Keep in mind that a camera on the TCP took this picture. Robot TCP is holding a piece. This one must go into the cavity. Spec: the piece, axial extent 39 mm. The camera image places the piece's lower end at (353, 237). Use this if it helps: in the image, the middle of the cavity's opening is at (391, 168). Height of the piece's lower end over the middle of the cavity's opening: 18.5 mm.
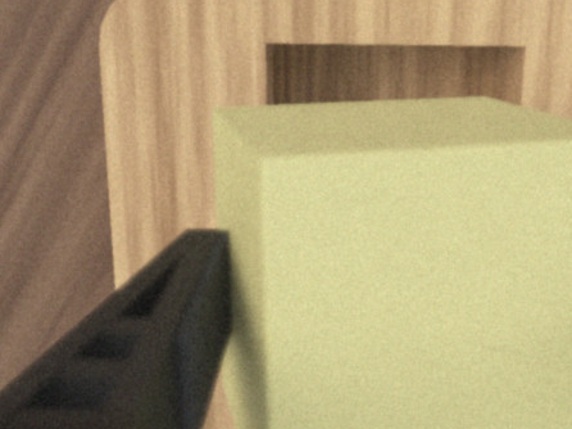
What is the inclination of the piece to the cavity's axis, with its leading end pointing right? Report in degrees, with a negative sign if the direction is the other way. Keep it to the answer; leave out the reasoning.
-15
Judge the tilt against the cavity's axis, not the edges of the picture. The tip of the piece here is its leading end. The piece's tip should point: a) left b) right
b
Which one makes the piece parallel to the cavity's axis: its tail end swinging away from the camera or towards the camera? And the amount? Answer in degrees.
Away, 4 degrees
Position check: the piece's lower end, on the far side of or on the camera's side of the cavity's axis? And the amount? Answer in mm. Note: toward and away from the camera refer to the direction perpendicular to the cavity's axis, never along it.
Far side, 3.3 mm
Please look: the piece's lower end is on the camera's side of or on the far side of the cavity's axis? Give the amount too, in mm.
Far side, 3.3 mm
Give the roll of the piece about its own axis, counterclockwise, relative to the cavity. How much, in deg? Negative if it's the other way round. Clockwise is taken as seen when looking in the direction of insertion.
0
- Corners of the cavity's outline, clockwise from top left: (265, 43), (525, 46), (507, 283), (268, 282)
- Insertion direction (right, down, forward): [-0.02, -0.30, 0.95]
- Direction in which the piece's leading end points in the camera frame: [-0.26, -0.18, 0.95]
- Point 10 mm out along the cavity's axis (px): (396, 188)
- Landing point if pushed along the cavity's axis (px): (350, 194)
